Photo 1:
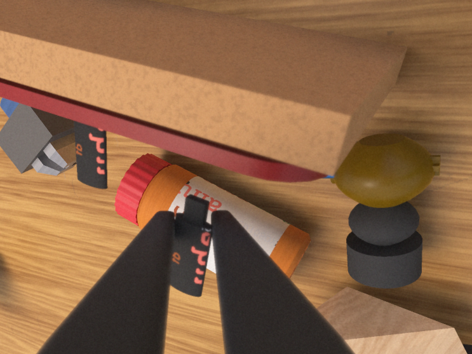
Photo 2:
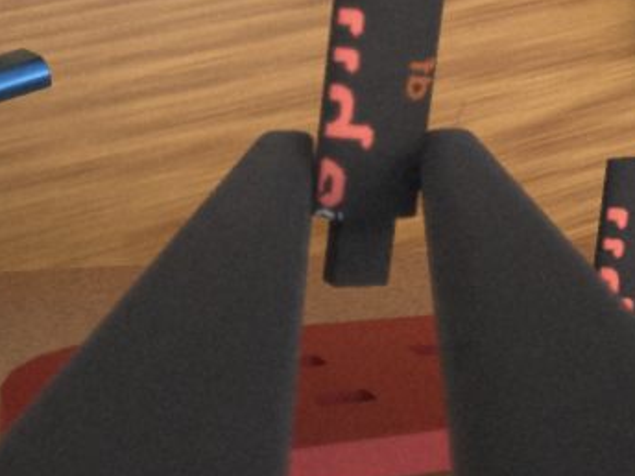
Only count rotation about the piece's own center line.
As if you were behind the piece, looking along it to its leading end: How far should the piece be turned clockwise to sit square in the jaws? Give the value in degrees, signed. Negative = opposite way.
30
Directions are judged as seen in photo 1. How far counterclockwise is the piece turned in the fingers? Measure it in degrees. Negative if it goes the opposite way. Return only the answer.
-30
